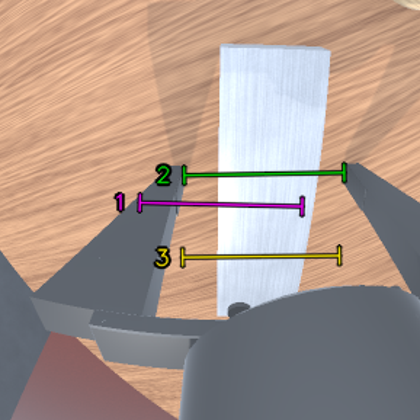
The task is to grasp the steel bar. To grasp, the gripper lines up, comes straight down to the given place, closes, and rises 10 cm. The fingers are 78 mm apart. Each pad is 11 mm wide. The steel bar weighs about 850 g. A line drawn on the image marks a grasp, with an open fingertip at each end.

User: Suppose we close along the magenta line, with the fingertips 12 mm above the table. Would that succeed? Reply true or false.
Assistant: false
